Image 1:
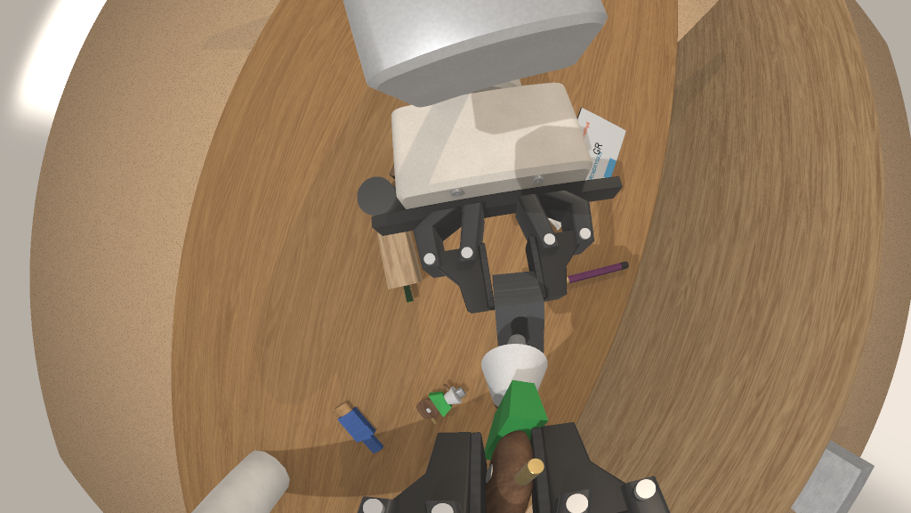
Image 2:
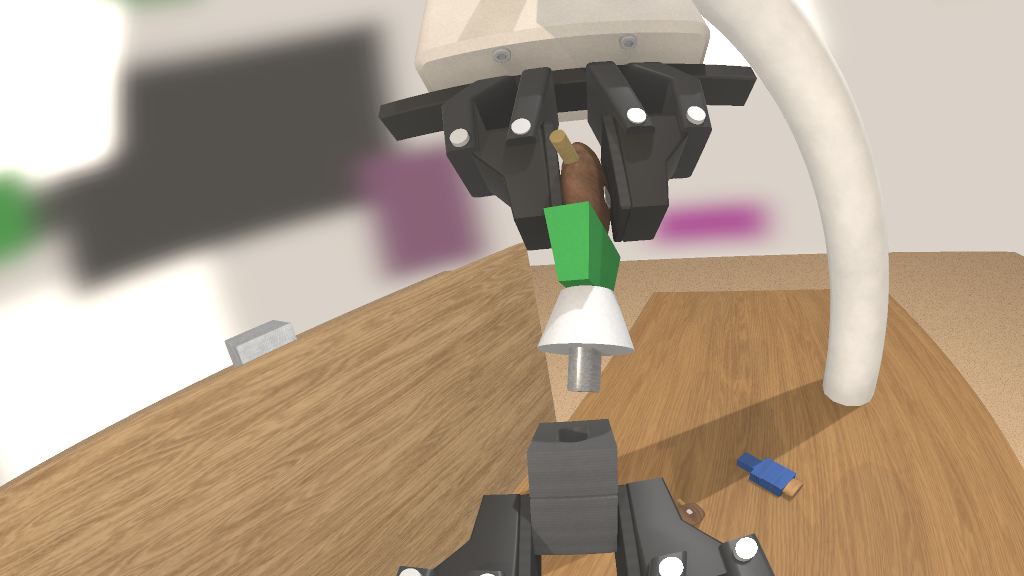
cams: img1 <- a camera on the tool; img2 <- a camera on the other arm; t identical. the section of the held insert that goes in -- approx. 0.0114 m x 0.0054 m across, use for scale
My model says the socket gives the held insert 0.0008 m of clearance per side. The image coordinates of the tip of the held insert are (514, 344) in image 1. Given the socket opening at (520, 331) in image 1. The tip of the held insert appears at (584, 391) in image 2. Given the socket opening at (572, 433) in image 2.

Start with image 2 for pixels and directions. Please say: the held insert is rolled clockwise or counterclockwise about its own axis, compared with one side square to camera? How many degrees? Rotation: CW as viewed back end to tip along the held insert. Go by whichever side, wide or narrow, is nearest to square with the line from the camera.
16° clockwise
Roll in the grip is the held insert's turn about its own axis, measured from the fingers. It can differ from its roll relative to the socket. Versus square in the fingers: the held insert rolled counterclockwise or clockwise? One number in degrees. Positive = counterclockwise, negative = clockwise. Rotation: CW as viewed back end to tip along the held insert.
-16
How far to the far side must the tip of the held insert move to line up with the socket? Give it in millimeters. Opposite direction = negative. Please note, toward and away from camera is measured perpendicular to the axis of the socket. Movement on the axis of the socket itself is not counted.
1.8
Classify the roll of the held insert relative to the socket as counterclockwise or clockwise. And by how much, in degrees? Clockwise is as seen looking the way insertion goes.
17° clockwise
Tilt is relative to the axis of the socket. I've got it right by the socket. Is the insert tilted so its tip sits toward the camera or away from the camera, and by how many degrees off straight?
Tip toward the camera, 11°
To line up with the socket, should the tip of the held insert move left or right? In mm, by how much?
2.9 mm left
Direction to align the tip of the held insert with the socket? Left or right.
Left
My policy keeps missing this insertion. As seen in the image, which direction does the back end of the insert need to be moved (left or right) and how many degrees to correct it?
Left, 6 degrees
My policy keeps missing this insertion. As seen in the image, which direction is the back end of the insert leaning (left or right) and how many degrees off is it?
Right, 6 degrees
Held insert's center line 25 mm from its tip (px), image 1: (512, 409)
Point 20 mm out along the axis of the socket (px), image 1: (526, 368)
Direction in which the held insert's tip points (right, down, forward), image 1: [0.14, -0.57, 0.81]
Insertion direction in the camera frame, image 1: [0.06, -0.40, 0.91]
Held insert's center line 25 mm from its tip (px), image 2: (587, 279)
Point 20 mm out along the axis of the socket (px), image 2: (567, 345)
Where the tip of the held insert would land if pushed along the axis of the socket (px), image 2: (586, 435)
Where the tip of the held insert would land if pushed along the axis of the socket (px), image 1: (512, 327)
